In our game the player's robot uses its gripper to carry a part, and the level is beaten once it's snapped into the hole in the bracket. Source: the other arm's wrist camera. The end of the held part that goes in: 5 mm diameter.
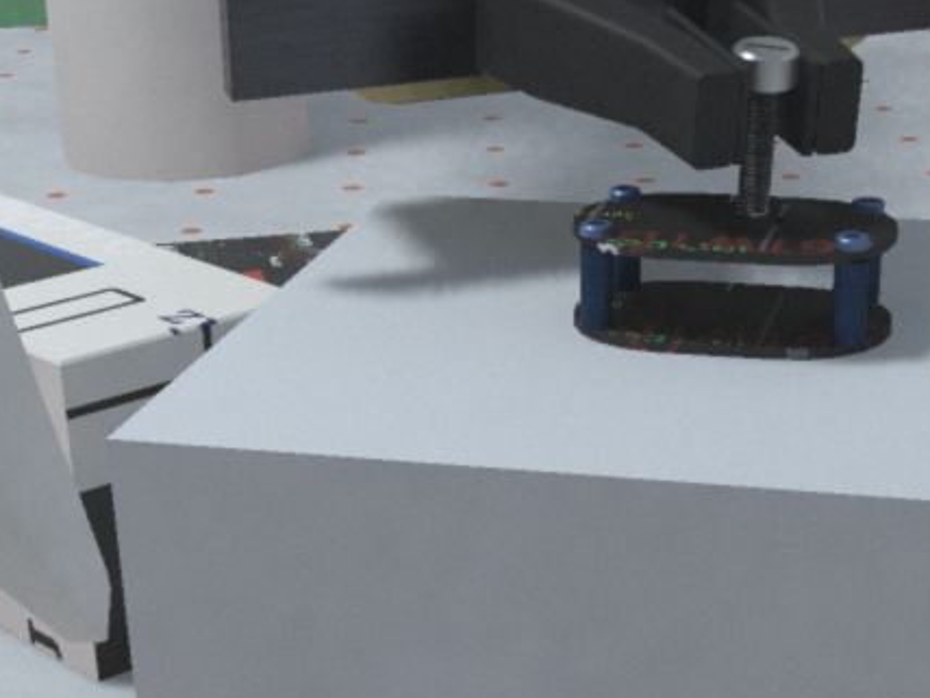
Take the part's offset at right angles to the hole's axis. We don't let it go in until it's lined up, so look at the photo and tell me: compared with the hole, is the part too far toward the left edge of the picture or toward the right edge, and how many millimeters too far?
Toward the left edge, 2 mm

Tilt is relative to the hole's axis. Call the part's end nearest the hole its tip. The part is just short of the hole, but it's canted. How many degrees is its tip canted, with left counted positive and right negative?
+3°

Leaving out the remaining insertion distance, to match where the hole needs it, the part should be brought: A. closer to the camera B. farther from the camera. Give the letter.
A

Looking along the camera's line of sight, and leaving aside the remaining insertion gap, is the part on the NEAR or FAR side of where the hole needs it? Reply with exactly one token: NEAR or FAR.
FAR

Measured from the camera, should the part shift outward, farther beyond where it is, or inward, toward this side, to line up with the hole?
Inward

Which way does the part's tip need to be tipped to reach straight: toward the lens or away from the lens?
Toward the lens, by 8°.

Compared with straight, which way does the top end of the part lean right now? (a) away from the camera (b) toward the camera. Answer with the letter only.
b
